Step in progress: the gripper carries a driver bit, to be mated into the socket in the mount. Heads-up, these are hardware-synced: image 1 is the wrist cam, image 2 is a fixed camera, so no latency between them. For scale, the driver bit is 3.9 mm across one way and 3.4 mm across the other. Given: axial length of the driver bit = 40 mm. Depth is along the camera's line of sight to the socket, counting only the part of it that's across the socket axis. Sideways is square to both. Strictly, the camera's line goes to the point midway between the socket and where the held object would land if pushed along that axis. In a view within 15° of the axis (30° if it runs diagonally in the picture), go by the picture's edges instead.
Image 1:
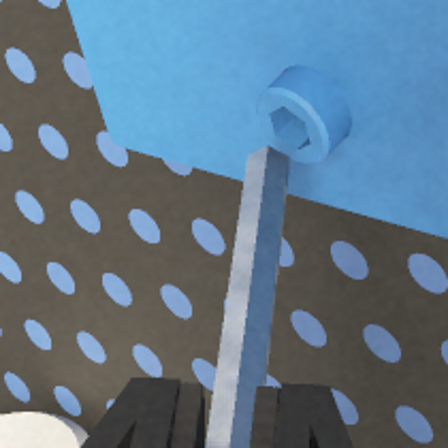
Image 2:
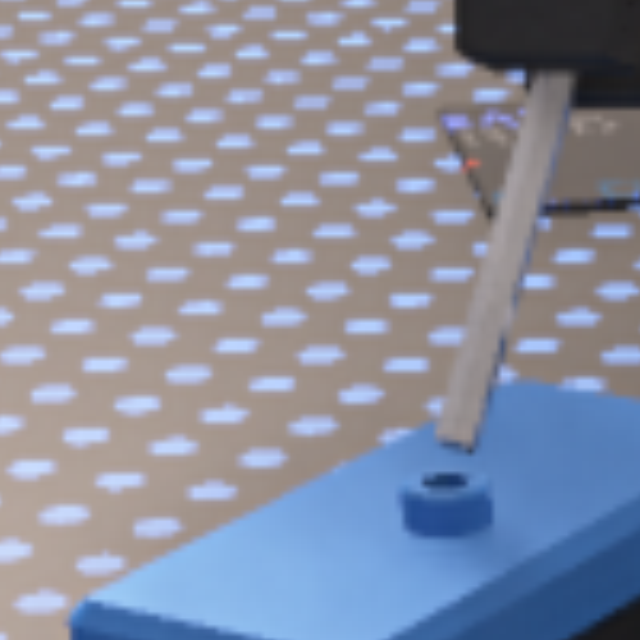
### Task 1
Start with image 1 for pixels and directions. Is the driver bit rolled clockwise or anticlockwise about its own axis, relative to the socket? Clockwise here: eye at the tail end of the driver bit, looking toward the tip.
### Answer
clockwise
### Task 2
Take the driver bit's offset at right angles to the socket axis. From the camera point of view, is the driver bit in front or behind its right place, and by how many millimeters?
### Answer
Behind, 1 mm
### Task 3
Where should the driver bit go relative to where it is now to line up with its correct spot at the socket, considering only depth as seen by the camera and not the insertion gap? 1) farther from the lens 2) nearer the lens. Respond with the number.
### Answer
2
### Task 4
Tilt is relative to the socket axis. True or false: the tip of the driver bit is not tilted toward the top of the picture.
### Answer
False
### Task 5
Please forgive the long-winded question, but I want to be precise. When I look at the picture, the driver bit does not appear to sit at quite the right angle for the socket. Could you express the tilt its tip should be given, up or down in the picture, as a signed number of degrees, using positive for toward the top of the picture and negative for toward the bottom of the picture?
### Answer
-21°
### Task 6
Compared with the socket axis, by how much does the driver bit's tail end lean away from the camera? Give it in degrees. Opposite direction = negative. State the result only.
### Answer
-28
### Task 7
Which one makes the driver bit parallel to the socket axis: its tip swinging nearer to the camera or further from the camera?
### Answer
nearer
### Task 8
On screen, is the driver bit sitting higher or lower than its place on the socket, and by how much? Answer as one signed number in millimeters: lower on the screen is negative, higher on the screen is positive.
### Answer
-1 mm
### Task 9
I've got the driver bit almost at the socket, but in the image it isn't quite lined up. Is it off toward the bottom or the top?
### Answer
bottom
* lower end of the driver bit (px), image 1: x=268, y=163
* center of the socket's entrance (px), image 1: x=289, y=128
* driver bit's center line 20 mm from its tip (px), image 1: x=248, y=324
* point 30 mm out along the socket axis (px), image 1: x=47, y=365
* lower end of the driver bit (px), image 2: x=454, y=447
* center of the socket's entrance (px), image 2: x=445, y=481
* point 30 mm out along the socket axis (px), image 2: x=428, y=141
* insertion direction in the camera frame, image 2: [0.04, 0.94, 0.35]
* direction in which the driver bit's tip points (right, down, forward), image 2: [-0.26, 0.95, -0.16]
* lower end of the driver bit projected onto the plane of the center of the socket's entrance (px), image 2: x=456, y=484
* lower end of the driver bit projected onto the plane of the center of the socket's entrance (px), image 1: x=292, y=140
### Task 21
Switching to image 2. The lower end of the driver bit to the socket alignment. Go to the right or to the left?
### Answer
left
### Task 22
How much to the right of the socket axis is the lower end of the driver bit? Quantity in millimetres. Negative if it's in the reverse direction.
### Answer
1
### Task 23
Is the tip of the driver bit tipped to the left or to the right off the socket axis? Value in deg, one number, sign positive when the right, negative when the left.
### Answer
-18
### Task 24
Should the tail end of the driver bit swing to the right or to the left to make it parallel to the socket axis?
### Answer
left
